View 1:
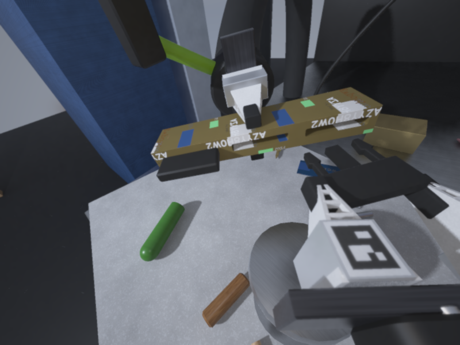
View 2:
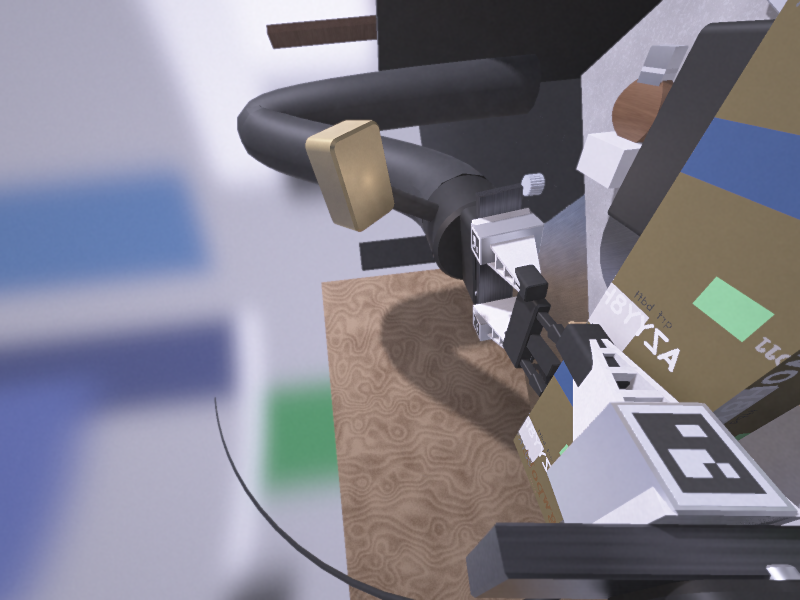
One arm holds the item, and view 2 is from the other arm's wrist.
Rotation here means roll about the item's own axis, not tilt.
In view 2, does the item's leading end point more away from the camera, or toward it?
toward
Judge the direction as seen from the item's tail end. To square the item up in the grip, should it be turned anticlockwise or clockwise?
clockwise
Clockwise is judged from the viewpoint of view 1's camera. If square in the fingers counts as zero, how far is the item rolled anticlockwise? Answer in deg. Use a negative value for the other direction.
13
